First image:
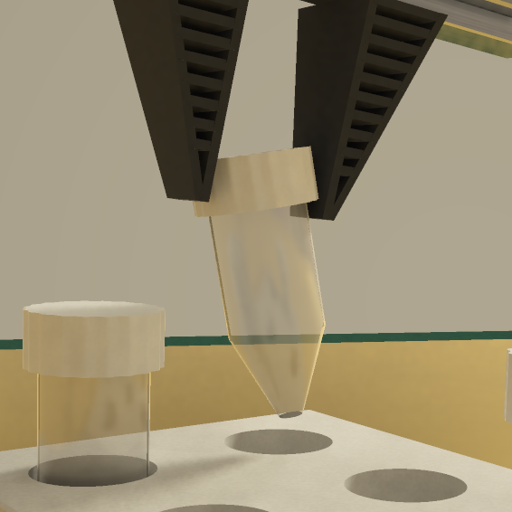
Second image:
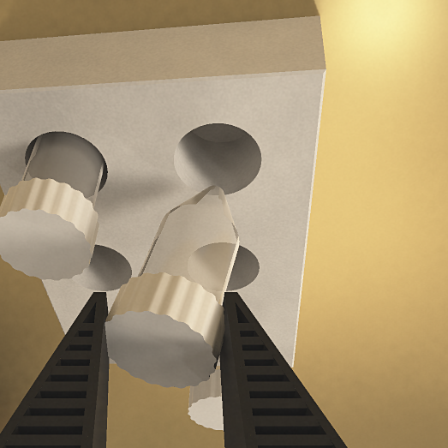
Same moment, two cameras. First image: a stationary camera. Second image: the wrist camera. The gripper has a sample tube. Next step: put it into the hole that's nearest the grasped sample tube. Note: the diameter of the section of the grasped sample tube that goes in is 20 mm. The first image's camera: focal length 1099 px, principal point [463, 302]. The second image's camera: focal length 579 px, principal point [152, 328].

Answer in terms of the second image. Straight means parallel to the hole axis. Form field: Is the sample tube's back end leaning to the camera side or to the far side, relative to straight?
The back end leans 3° to the camera side.

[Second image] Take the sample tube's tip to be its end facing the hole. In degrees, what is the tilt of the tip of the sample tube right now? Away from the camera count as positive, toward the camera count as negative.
+3°

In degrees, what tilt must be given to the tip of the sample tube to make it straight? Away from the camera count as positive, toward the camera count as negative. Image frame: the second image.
-3°

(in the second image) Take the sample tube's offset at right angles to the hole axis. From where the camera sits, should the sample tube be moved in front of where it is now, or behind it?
in front

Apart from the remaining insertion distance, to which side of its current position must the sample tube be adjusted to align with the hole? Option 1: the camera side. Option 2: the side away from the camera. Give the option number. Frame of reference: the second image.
1

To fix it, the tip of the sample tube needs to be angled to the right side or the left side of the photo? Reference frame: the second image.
It needs to be angled to the left side.

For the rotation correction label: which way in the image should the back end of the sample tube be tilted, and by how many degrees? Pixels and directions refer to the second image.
Right, 10°
